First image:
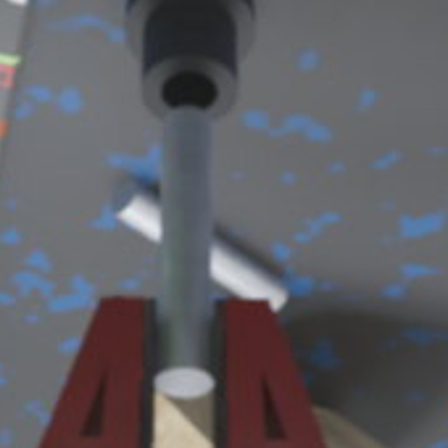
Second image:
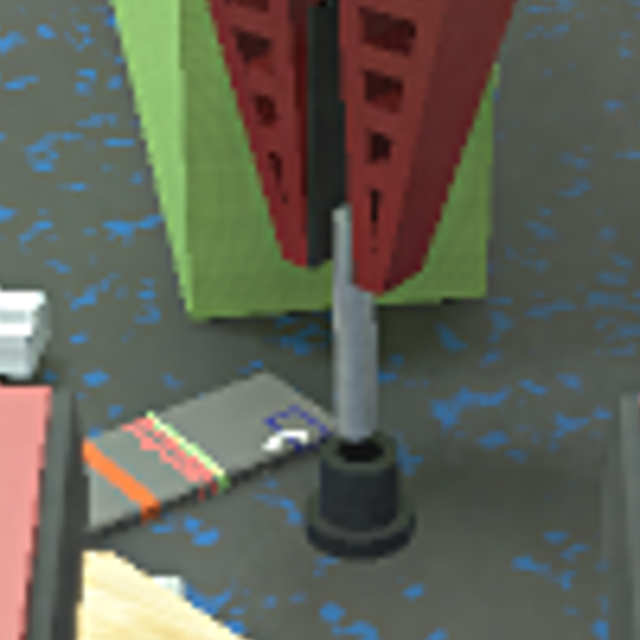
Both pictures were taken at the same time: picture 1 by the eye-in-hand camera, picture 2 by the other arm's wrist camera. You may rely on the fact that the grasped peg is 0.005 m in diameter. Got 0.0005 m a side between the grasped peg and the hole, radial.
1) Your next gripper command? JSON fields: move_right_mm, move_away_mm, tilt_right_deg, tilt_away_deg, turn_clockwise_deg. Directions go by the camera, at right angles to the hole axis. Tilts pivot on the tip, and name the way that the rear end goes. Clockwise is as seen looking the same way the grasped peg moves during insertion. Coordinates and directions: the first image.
{"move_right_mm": 0.2, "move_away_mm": -0.7, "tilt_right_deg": 0, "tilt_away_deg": -1, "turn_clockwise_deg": 0}
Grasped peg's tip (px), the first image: (187, 124)
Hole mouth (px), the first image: (189, 92)
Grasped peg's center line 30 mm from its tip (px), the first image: (183, 382)
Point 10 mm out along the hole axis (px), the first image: (188, 166)
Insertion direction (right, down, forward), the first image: [0.01, -0.83, 0.56]
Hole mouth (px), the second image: (359, 450)
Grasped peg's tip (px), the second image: (355, 428)
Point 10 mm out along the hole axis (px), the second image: (360, 383)
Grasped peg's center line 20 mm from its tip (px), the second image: (354, 289)
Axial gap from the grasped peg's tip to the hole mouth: 4 mm
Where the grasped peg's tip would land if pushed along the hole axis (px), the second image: (355, 452)
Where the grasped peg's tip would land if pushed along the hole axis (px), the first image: (187, 97)

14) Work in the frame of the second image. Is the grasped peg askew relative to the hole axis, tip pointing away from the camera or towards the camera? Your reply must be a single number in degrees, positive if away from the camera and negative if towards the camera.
+1
